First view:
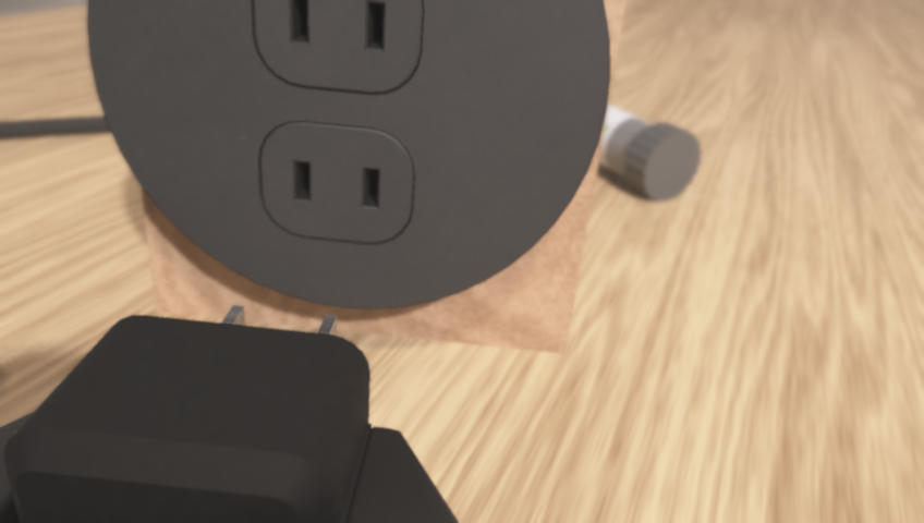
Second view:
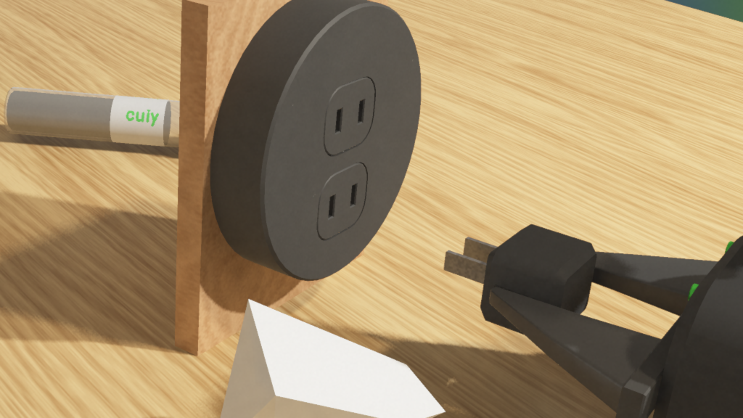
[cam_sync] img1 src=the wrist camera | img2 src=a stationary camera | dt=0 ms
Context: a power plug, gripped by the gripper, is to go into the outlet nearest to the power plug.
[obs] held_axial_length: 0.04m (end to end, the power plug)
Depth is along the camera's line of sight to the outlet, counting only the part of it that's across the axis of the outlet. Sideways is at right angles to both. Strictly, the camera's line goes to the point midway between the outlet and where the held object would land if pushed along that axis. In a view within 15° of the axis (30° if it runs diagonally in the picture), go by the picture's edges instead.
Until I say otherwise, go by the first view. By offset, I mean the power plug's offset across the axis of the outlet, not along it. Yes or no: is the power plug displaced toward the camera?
No
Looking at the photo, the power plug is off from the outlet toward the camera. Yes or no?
No
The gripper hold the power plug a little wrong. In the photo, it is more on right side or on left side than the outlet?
Right side
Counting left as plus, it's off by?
-4.0 mm
